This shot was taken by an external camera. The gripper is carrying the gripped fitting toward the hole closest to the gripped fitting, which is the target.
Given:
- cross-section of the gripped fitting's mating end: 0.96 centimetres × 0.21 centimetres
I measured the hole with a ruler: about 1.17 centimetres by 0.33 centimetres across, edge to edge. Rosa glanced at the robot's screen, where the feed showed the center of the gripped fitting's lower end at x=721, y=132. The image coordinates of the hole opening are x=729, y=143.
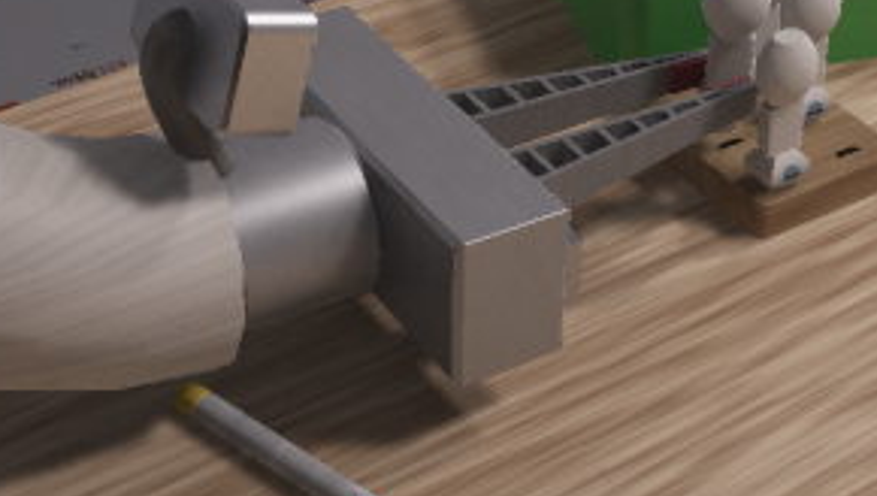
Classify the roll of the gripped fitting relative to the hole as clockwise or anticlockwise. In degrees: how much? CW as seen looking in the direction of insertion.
Hard to tell from this view: probably between 42° clockwise and 4° anticlockwise. A closer look or another angle would help.

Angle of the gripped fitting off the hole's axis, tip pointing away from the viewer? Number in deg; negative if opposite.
-1
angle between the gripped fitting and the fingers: 90°
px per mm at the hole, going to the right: 2.9
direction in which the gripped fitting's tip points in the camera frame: [-0.04, 0.79, 0.61]
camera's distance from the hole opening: 65.6 cm
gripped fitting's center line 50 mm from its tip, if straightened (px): x=730, y=8
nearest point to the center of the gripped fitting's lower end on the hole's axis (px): x=730, y=129
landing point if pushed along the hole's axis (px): x=720, y=146
